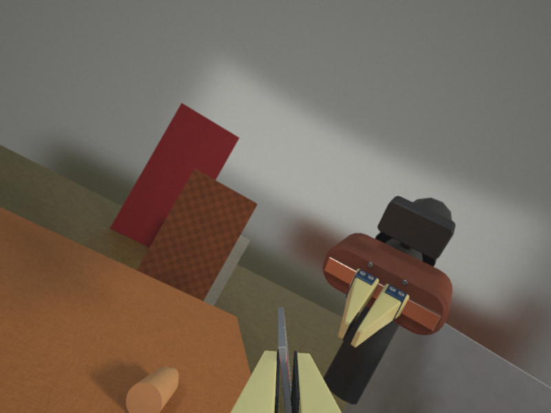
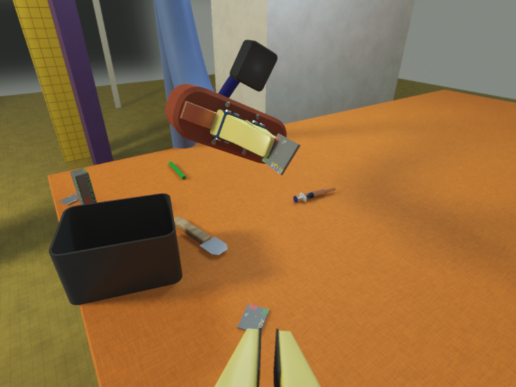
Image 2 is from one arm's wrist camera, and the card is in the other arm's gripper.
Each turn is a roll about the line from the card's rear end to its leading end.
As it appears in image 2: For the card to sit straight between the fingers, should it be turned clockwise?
no
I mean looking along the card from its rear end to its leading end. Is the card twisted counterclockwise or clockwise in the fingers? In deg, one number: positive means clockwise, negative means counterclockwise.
-9
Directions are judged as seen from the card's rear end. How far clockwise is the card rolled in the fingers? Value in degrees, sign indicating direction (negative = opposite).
-9
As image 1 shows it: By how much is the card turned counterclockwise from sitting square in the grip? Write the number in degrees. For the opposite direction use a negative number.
9
